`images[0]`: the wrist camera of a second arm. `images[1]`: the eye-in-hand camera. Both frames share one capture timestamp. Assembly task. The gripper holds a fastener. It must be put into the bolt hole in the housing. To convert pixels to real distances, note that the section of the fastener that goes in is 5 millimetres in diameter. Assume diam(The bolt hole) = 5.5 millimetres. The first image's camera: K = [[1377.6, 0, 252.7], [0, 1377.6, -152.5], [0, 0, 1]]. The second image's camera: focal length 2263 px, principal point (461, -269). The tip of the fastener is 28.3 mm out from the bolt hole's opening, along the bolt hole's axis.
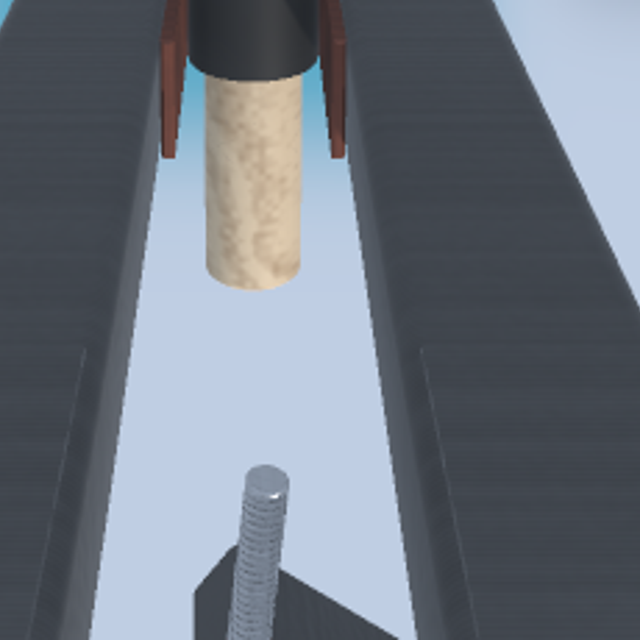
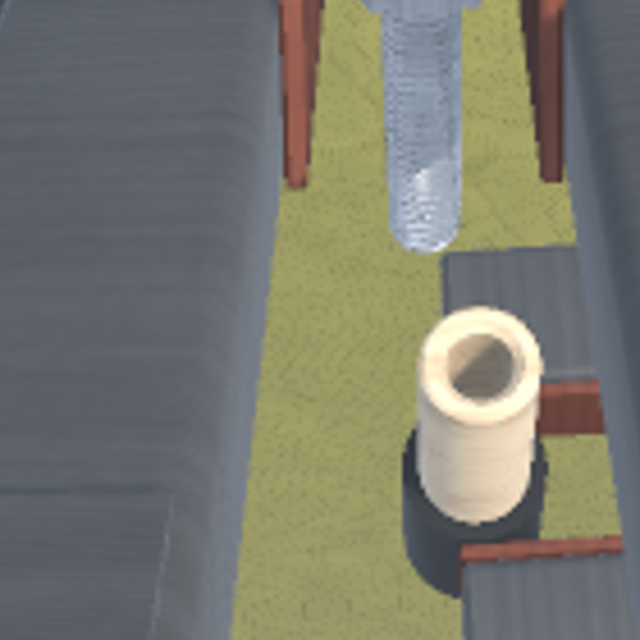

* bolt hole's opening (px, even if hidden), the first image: (253, 267)
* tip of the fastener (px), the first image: (267, 478)
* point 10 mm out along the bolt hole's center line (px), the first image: (253, 354)
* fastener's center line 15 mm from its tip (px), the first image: (254, 593)
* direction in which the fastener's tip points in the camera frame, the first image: [0.10, -0.97, -0.24]
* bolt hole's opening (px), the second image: (480, 362)
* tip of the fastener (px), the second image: (424, 223)
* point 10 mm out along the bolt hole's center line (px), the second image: (482, 309)
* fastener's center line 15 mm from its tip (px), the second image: (422, 97)
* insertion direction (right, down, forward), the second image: [-0.01, 0.62, 0.79]
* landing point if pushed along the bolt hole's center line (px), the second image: (424, 385)
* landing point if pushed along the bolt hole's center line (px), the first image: (268, 244)
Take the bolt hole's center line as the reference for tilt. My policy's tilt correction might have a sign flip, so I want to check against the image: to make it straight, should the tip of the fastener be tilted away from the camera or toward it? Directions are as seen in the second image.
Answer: The tip should be tilted away from the camera.
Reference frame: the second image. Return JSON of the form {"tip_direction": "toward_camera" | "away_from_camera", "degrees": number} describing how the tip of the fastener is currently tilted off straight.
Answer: {"tip_direction": "toward_camera", "degrees": 6}
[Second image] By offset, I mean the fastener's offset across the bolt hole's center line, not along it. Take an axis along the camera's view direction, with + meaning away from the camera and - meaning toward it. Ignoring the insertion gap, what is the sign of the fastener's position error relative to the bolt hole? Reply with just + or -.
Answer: -
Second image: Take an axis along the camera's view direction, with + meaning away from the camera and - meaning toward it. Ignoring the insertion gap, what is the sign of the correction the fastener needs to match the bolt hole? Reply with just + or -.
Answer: +
